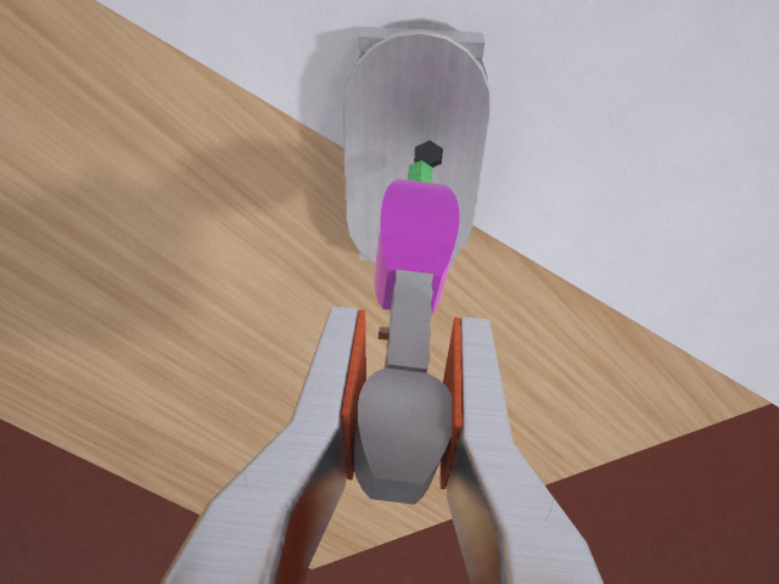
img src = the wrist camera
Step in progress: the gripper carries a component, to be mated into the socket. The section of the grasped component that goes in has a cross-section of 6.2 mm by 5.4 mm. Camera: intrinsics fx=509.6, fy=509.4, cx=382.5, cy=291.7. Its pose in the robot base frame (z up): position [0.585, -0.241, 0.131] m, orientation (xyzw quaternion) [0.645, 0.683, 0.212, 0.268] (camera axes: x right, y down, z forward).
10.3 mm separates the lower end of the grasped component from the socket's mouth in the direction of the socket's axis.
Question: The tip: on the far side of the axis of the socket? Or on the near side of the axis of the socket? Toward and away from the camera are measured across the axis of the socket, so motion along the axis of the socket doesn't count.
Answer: near side
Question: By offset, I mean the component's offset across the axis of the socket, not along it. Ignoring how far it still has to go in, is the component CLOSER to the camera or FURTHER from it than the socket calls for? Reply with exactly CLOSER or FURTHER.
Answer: CLOSER
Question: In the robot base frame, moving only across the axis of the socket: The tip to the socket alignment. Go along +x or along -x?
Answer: +x
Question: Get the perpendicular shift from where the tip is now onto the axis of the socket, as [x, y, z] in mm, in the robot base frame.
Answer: [0.7, 1.7, 0.0]
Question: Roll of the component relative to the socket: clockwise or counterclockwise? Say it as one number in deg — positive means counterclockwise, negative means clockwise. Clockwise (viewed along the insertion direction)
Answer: -4
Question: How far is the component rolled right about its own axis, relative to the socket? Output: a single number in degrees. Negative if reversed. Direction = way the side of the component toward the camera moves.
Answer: +4
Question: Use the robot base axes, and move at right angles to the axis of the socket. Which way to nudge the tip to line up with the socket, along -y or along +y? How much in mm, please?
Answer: 2 mm +y
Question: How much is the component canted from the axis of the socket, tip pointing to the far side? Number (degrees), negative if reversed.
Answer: -10
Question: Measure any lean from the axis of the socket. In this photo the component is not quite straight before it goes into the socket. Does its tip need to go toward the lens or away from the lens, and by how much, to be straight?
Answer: Away from the lens, 10°
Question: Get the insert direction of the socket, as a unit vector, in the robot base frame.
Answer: [0.00, 0.00, -1.00]
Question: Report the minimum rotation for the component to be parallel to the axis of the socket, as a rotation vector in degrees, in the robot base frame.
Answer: [0, -10, 0]
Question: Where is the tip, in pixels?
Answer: (420, 171)
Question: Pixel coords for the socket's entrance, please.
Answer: (428, 155)
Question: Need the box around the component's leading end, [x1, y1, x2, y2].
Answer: [407, 160, 432, 182]
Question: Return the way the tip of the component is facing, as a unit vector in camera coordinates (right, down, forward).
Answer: [0.09, -0.76, 0.64]
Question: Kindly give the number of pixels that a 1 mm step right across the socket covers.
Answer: 4.1
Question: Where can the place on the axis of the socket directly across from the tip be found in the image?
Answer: (427, 174)
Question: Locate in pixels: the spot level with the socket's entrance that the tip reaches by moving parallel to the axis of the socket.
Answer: (421, 152)
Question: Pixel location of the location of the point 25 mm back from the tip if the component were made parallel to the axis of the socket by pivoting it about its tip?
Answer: (415, 230)
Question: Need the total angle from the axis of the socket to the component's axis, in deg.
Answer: 10
